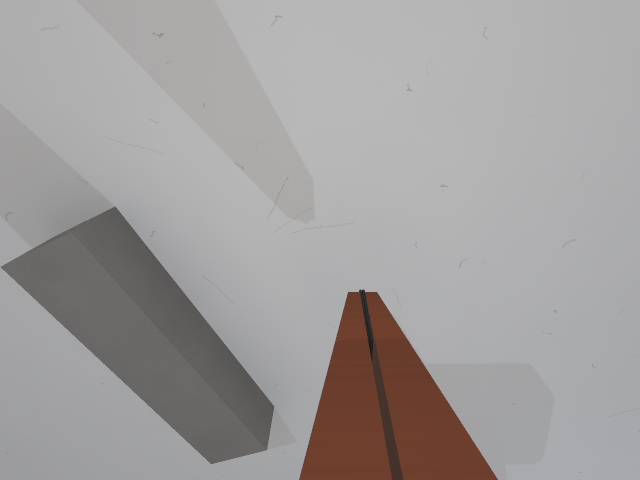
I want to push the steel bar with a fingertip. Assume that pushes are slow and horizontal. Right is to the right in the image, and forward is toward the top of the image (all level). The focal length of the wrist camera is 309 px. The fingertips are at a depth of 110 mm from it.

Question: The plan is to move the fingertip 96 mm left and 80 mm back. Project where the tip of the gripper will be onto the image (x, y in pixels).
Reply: [150, 433]

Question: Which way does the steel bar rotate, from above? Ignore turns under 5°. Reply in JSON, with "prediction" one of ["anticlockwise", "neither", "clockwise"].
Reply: {"prediction": "clockwise"}

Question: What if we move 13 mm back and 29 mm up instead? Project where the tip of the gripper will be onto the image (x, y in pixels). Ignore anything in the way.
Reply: [367, 403]
